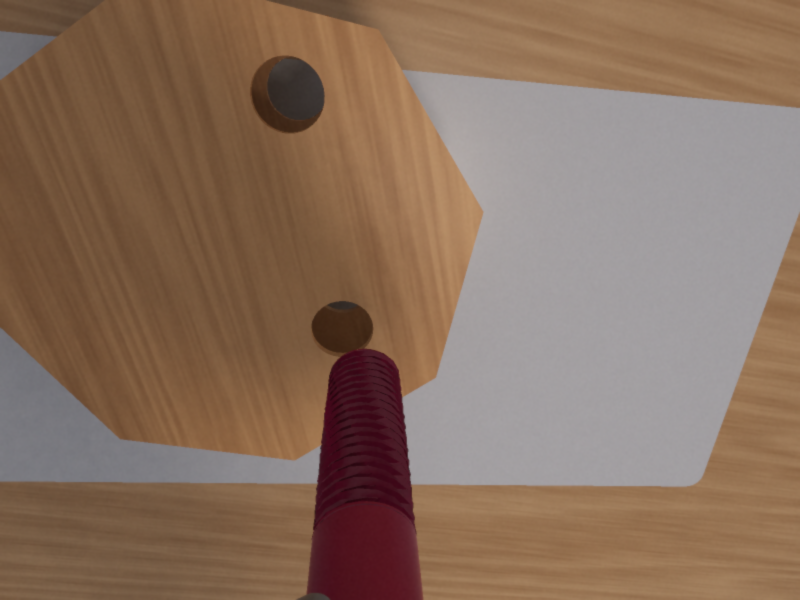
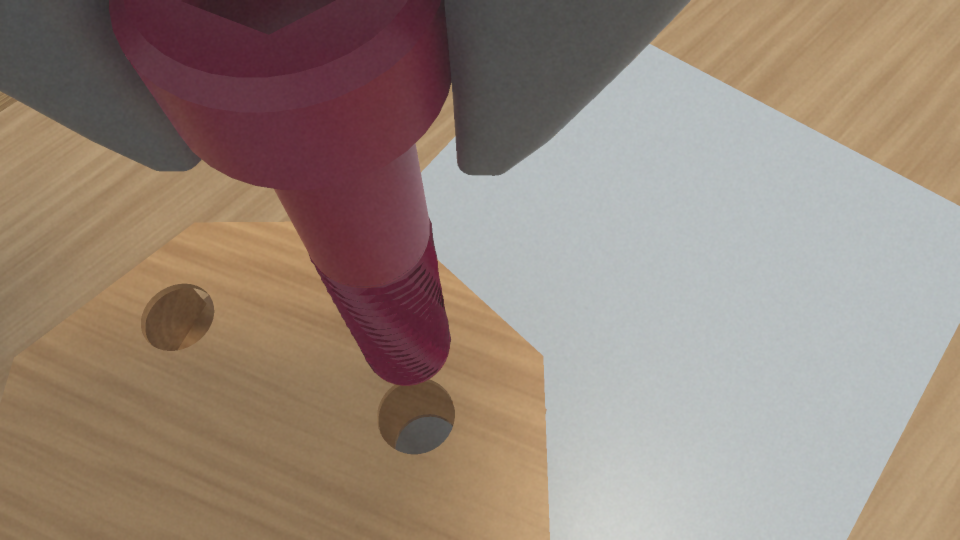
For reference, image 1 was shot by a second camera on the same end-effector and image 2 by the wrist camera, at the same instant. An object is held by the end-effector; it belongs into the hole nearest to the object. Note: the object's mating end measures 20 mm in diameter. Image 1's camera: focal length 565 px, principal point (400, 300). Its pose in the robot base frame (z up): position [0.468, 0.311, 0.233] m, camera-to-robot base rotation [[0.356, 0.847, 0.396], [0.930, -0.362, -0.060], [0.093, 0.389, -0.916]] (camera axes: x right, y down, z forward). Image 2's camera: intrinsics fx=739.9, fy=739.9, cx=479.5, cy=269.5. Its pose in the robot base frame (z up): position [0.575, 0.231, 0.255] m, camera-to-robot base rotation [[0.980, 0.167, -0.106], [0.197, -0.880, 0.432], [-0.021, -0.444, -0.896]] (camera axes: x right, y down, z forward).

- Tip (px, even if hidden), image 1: (364, 378)
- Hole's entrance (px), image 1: (342, 329)
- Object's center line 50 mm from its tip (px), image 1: (364, 515)
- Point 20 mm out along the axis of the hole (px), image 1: (342, 358)
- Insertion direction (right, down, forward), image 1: [-0.09, -0.39, 0.92]
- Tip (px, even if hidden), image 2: (407, 345)
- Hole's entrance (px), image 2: (415, 415)
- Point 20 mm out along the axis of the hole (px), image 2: (407, 392)
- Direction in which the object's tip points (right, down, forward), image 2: [0.02, 0.41, 0.91]
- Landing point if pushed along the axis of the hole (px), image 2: (422, 391)
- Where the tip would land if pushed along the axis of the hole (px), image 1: (360, 323)
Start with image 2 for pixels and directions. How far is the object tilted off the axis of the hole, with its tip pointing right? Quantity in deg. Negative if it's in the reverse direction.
1
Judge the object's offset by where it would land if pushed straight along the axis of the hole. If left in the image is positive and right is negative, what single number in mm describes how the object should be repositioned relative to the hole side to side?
+3.5 mm
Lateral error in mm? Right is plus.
3.5 mm
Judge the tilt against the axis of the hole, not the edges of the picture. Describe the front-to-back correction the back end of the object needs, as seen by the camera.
Leaning away from the camera
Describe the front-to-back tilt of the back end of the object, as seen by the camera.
Leaning toward the camera
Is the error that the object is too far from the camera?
Yes
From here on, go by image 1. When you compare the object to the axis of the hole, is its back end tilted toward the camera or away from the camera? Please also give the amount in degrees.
Away, 1°
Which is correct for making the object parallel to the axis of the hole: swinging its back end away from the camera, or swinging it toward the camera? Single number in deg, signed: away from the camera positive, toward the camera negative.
-1
